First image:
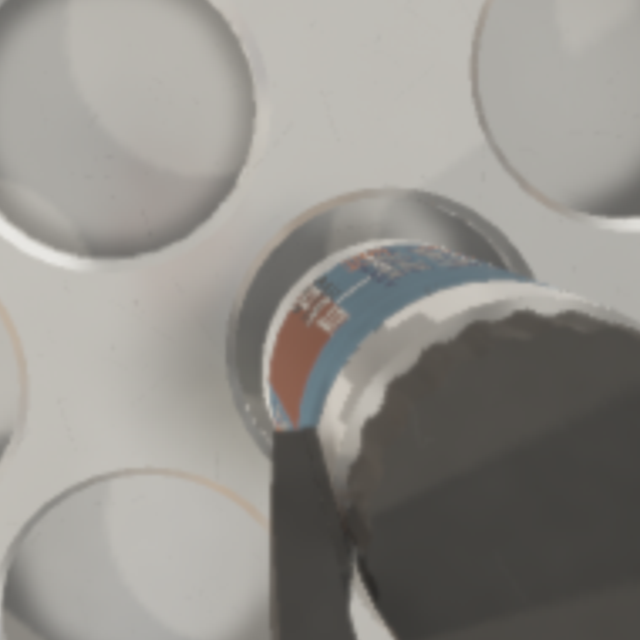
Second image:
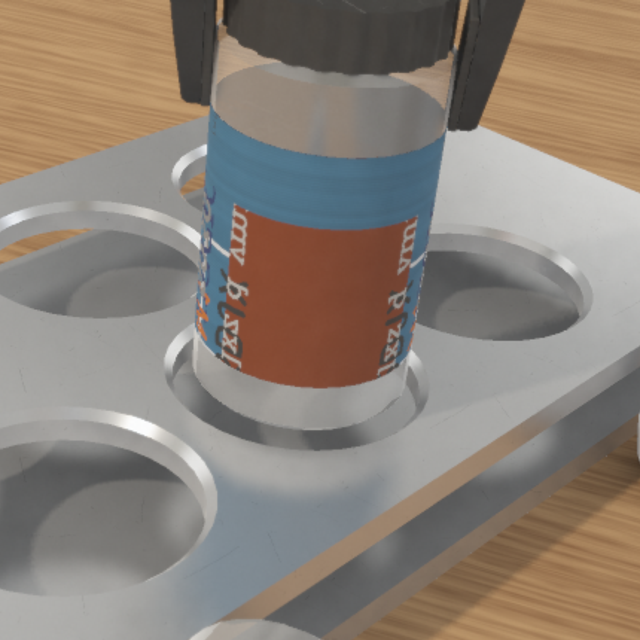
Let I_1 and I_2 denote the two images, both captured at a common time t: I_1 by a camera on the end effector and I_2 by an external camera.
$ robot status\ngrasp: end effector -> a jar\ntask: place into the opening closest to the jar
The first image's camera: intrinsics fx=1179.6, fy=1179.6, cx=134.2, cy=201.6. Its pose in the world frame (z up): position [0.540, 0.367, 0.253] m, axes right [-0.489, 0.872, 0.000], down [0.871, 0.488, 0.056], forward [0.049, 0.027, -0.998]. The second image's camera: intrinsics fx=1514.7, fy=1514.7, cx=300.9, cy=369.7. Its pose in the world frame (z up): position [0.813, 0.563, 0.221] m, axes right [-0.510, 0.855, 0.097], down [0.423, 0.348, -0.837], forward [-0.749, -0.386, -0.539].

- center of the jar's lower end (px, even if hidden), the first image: (391, 367)
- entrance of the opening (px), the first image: (388, 349)
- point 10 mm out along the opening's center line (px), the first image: (400, 359)
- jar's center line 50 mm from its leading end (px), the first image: (466, 435)
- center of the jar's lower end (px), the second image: (298, 373)
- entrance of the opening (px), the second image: (297, 371)
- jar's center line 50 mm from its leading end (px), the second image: (321, 174)
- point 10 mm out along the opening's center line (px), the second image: (301, 335)
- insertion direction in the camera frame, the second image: [-0.10, 0.84, 0.54]
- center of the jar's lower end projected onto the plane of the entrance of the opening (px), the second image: (298, 379)
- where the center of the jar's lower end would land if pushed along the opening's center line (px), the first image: (389, 366)
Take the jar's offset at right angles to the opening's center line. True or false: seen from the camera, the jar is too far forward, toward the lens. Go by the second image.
True
